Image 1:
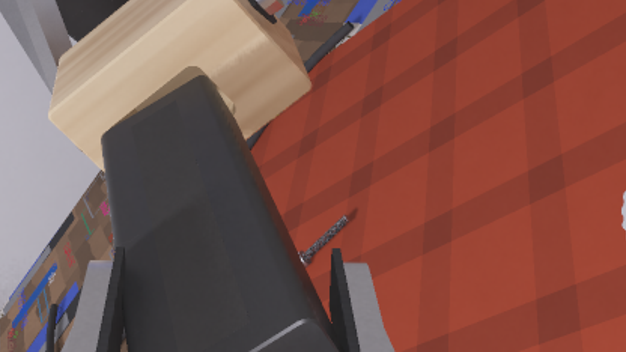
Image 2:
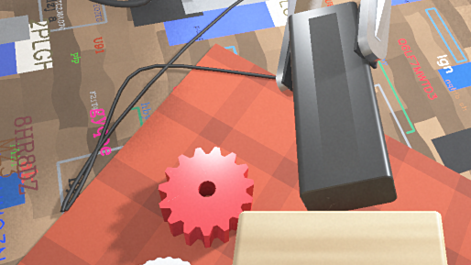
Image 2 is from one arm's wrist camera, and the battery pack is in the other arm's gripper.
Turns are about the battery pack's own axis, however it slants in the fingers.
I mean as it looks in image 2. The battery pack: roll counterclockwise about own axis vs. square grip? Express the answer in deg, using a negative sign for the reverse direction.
-29
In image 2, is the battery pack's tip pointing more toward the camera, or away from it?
Toward
